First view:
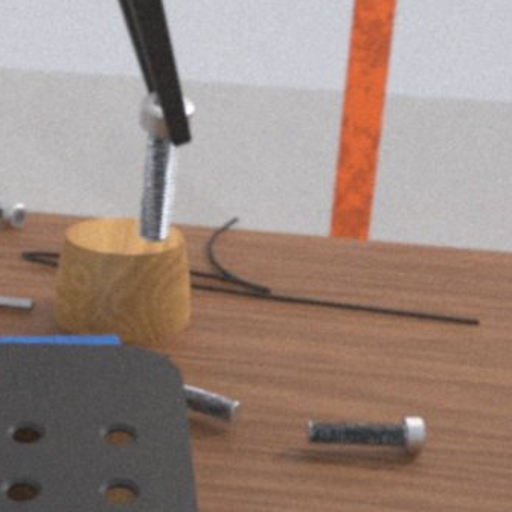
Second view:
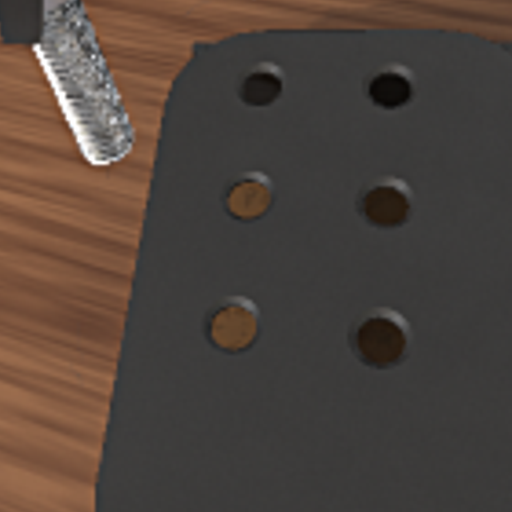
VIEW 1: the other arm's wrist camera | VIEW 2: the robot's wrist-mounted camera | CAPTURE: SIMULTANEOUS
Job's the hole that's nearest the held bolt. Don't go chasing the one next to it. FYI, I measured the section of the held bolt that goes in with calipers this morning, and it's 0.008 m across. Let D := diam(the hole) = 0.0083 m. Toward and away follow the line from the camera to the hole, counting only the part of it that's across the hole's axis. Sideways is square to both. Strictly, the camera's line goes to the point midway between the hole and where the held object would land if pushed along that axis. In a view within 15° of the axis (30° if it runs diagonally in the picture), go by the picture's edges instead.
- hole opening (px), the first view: (118, 434)
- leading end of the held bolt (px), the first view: (153, 234)
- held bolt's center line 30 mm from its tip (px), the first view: (164, 131)
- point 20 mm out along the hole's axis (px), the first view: (121, 374)
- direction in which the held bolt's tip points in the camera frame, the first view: [-0.07, 0.77, 0.64]
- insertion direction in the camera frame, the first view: [-0.04, 0.85, 0.52]
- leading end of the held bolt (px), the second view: (108, 143)
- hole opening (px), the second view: (232, 324)
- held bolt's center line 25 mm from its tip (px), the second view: (56, 19)
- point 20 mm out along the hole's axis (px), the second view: (211, 278)
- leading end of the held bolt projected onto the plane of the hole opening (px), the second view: (197, 317)
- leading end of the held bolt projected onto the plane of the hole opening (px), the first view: (142, 435)
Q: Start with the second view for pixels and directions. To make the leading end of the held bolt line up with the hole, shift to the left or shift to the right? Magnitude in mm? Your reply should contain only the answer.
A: right, 5.3 mm
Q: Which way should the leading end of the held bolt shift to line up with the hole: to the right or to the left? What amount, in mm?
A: right, 5.3 mm
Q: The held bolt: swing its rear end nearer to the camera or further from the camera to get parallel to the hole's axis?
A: nearer
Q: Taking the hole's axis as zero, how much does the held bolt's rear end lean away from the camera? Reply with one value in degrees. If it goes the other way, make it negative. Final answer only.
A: 8
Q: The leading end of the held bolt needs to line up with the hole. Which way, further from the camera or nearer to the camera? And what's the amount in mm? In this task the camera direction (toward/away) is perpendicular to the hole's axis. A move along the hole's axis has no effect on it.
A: nearer, 4.1 mm
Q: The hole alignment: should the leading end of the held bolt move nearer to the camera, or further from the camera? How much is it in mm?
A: nearer, 4.1 mm
